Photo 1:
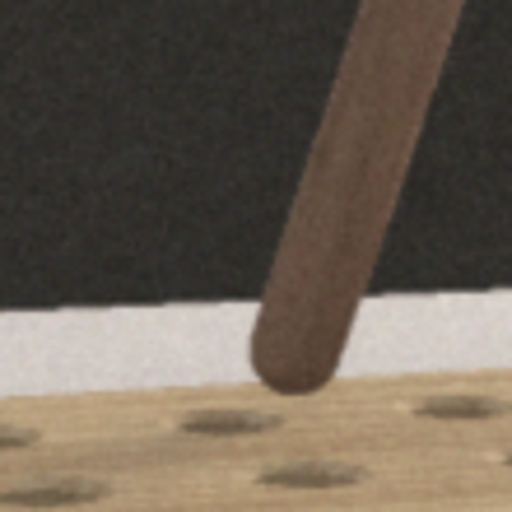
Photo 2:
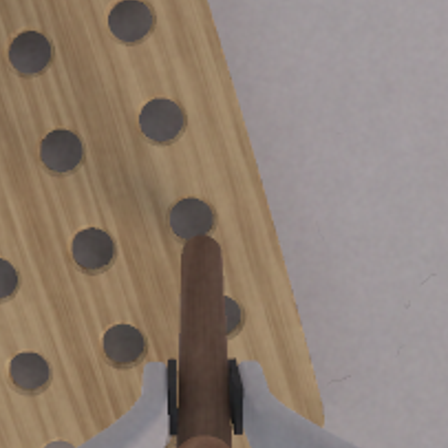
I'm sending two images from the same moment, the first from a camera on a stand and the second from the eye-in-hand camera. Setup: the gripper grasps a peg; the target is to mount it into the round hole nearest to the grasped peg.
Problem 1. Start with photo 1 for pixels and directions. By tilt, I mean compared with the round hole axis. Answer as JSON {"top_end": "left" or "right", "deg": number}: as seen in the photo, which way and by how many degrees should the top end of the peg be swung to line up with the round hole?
{"top_end": "left", "deg": 18}

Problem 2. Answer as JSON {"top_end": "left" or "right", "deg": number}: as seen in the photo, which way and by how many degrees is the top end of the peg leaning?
{"top_end": "right", "deg": 18}

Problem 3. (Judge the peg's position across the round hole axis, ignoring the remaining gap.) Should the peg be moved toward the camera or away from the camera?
toward the camera

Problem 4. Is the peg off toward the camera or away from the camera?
away from the camera

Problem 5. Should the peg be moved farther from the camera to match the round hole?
No

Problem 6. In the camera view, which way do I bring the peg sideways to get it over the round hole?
To the left

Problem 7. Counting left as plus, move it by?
5.9 mm
